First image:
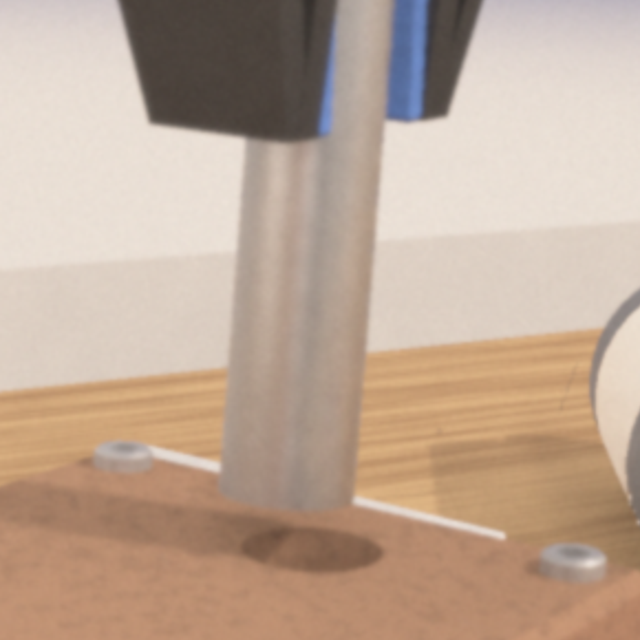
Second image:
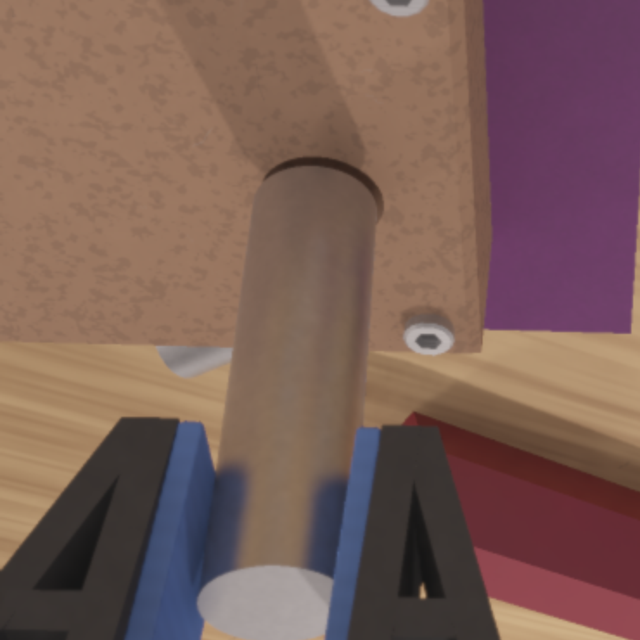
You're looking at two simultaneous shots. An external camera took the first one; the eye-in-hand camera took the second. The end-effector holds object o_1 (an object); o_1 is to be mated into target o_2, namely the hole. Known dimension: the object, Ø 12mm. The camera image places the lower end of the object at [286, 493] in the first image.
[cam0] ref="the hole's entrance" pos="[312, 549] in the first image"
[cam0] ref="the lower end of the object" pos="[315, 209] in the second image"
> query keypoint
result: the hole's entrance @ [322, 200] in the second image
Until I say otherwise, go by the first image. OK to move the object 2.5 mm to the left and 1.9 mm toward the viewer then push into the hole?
Not yet. That move goes the wrong way. Swing the object's tail end 2° to the left and 3° toward the viewer, pivoting on its tip. Move the object 2.5 mm to the right and 1.9 mm toward the viewer. Then slide it straight in.
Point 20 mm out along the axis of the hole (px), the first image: [322, 325]
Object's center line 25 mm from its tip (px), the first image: [308, 211]
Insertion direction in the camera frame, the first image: [-0.04, 0.99, 0.15]
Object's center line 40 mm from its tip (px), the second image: [280, 555]
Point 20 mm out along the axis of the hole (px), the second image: [292, 351]
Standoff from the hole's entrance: 4.3 mm
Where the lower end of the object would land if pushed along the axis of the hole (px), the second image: [321, 178]
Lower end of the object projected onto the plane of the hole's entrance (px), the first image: [284, 541]
